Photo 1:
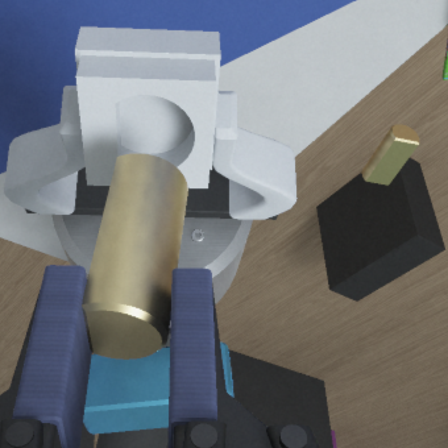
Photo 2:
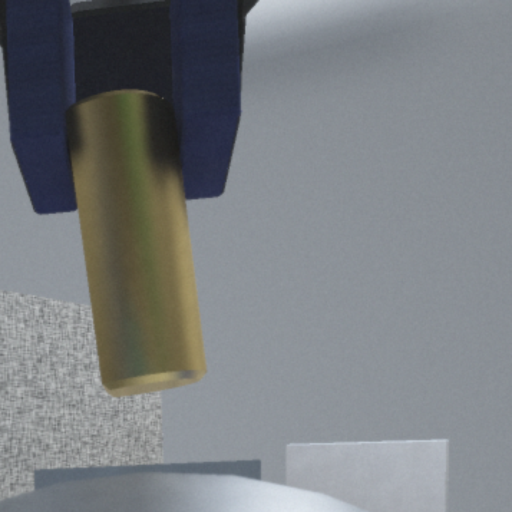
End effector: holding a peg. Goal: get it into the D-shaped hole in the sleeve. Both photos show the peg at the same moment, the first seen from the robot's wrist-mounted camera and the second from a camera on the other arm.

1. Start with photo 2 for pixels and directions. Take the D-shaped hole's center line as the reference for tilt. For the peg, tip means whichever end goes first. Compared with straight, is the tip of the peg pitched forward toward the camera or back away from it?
The tip is pitched back away from the camera.
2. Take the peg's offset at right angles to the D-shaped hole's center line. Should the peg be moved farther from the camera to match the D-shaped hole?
Yes
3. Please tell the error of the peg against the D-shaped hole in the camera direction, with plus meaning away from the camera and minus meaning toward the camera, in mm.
-4 mm
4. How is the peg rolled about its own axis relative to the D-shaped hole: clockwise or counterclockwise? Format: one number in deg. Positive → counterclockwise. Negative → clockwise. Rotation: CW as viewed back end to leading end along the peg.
0.0
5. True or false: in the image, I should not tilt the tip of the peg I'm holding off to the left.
False
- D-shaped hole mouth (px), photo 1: (147, 136)
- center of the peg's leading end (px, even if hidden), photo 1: (144, 182)
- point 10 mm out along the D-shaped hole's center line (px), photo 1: (145, 159)
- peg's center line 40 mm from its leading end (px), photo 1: (119, 311)
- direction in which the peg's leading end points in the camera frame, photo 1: [0.09, -0.79, 0.61]
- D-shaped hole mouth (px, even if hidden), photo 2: (144, 473)
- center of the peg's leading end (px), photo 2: (142, 389)
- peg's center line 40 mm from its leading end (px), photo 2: (111, 160)
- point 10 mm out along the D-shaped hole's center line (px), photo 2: (143, 419)
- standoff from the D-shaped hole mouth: 15 mm
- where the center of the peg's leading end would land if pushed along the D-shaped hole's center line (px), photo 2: (144, 472)
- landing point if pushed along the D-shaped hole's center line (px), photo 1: (147, 148)
